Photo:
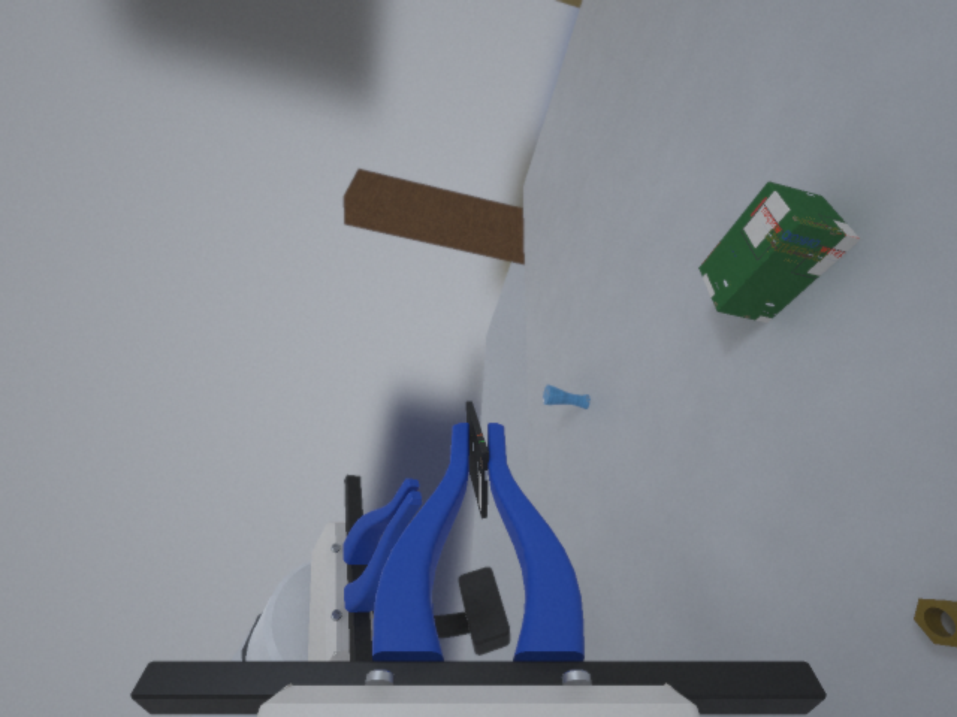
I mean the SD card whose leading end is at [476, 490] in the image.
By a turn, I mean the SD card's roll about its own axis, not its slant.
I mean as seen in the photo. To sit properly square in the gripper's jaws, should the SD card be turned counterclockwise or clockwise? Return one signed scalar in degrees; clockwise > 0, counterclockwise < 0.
13
